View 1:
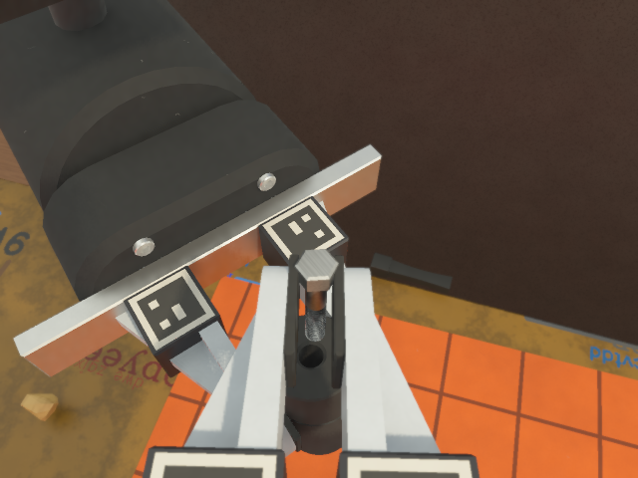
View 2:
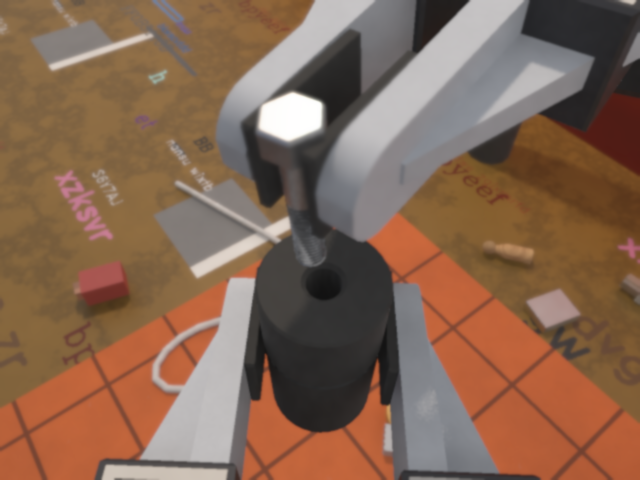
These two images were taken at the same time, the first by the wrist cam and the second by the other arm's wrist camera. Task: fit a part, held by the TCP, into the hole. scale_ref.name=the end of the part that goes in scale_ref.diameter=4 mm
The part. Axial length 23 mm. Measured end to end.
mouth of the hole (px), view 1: (310, 354)
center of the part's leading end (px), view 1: (315, 333)
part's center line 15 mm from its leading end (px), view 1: (316, 290)
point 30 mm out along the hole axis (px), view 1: (300, 275)
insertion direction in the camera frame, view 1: [0.05, 0.60, 0.80]
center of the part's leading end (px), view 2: (311, 254)
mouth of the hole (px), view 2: (324, 281)
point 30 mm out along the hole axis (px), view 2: (329, 114)
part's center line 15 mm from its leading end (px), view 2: (299, 174)
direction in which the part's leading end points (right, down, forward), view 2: [0.08, 0.58, 0.81]
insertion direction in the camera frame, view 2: [0.00, 0.58, 0.81]
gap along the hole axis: 7.2 mm
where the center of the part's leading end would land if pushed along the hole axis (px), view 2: (311, 283)
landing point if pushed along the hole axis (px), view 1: (316, 348)
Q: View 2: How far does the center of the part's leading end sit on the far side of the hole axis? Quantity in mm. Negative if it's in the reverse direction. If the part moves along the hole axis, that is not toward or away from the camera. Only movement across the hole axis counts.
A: -0.3
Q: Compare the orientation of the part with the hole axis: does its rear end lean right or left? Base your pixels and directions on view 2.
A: left
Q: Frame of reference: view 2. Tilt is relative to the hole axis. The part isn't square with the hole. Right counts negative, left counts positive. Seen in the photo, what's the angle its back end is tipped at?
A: 5°
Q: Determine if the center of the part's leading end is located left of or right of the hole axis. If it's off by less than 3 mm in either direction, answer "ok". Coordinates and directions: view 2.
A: ok
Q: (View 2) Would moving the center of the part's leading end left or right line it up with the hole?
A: right
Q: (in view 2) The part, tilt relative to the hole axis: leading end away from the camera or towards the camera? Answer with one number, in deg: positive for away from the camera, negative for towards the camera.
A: 0
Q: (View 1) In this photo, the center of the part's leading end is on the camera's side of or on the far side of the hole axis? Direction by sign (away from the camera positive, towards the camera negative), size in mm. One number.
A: 1.1
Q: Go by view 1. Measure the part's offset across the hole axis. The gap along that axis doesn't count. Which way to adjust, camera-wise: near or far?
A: Near.
